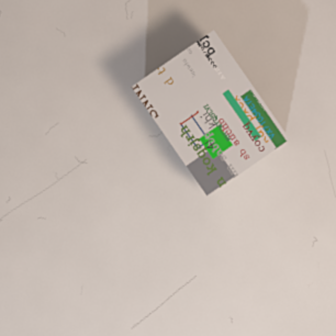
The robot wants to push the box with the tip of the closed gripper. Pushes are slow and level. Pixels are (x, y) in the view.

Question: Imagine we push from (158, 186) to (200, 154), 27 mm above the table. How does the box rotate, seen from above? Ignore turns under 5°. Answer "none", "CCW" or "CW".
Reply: CCW
